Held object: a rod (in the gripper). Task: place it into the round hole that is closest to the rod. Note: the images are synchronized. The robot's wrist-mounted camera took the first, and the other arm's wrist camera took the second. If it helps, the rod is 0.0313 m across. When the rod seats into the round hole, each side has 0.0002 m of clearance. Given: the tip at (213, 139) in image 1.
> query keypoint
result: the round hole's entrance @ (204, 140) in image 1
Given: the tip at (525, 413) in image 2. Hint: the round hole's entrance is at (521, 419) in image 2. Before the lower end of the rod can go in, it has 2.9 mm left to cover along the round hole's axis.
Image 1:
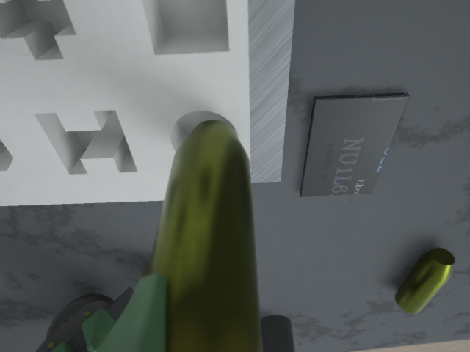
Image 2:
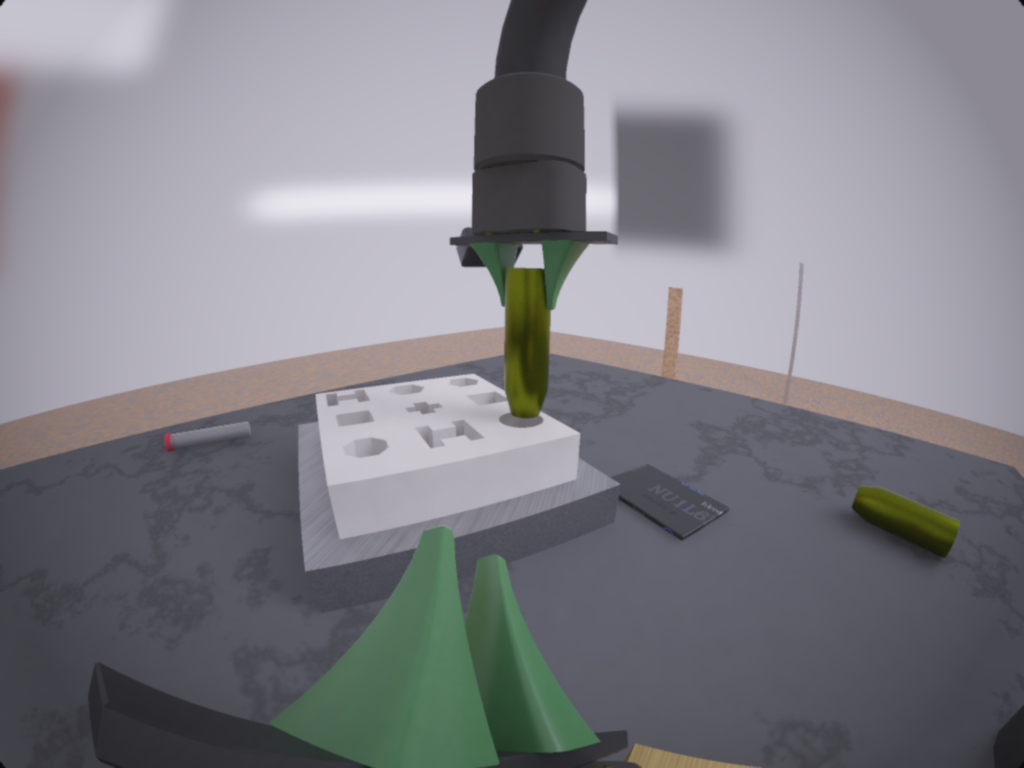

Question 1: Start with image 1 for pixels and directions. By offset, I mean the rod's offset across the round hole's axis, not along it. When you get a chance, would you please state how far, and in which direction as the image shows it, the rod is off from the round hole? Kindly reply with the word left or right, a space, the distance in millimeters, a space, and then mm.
right 4.2 mm
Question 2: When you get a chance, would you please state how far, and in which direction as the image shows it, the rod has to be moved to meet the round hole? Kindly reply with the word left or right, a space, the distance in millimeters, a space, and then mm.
left 4.2 mm
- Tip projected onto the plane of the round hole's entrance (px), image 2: (525, 417)
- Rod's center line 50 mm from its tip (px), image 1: (206, 228)
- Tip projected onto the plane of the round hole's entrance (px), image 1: (214, 135)
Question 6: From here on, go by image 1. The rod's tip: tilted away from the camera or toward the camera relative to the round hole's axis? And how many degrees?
0°
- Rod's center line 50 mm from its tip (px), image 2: (527, 344)
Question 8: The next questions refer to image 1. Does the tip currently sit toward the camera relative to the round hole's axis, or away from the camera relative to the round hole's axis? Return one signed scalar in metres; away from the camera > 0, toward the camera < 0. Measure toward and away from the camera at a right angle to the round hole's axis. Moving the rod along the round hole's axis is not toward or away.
-0.0035
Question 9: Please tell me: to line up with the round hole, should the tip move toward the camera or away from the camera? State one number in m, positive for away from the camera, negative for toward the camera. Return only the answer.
0.0035
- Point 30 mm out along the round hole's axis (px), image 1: (198, 185)
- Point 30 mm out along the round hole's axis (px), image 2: (522, 378)
